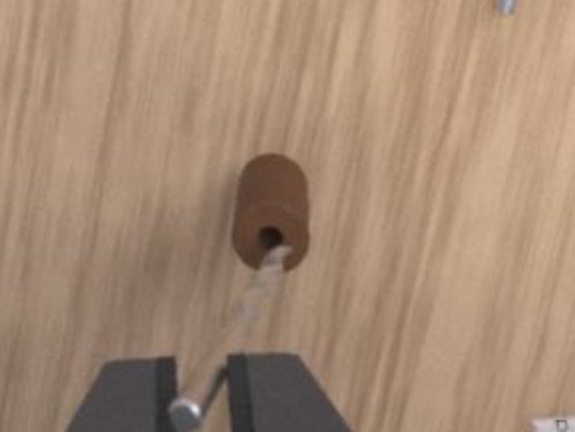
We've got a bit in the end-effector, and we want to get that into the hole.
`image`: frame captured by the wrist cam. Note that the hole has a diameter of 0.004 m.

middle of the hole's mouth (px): (270, 239)
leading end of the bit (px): (281, 251)
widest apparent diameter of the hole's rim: 27 px
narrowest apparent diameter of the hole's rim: 25 px
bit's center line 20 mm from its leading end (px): (251, 302)
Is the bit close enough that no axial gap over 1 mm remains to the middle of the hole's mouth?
yes
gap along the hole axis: 0.4 mm
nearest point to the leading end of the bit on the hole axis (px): (270, 240)
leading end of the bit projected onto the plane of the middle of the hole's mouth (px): (281, 249)
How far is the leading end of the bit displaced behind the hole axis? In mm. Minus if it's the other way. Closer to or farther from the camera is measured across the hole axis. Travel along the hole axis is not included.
+1.5
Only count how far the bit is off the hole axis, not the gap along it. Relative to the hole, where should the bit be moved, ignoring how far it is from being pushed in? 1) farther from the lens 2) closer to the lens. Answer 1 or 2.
2
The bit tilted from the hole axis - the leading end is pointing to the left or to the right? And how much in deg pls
10° right
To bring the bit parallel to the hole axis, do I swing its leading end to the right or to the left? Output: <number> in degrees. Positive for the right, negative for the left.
-10
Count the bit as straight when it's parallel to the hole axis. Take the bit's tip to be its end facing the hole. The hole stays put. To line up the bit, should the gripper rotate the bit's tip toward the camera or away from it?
Rotate the tip 10° toward the camera.
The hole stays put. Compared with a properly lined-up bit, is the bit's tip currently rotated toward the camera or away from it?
The tip is rotated 10° away from the camera.
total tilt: 15°
